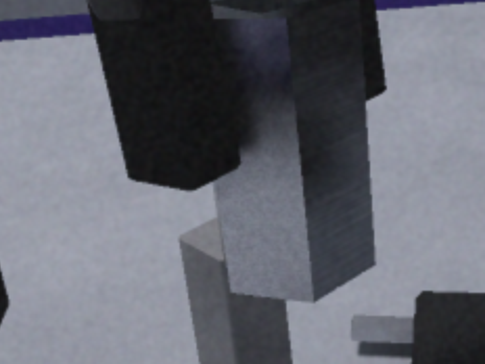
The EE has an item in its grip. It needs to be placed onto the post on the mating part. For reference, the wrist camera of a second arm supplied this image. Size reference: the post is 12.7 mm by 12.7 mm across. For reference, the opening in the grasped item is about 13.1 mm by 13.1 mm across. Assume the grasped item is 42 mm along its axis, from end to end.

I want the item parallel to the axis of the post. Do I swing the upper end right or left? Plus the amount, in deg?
0°

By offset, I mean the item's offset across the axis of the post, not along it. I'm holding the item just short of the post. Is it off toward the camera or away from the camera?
It's off toward the camera.

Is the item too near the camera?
Yes

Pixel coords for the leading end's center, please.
[296, 258]

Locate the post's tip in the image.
[227, 233]

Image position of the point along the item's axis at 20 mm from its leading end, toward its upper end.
[284, 142]

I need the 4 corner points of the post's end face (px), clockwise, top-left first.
[176, 237], [233, 208], [280, 230], [221, 262]

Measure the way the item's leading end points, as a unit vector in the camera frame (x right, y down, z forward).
[0.09, 0.93, 0.35]

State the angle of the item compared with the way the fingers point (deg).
6

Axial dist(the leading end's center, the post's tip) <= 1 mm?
Yes

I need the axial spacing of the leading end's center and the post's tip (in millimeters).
0.2

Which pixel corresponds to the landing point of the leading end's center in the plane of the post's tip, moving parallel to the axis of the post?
[296, 259]

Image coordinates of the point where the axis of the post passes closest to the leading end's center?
[227, 232]

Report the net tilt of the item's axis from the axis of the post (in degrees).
0
